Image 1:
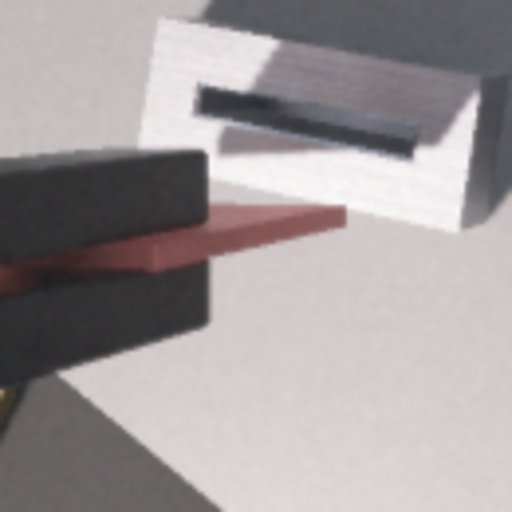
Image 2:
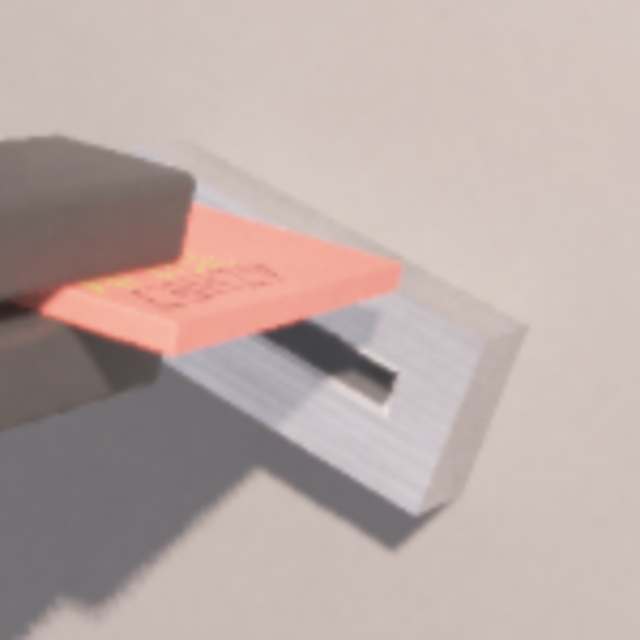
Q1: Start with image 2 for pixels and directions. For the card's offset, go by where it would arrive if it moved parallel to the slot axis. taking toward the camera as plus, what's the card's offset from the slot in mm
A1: +6.4 mm
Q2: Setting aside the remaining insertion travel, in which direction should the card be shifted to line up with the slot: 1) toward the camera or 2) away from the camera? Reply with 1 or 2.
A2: 2
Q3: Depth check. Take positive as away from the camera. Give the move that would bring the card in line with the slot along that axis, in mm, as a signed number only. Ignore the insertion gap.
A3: +6.4
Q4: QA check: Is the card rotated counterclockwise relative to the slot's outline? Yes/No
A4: Yes
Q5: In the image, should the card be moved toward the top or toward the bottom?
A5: Bottom
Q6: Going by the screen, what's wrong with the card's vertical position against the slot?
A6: It's high
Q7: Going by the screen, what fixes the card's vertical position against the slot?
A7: Bring it lower
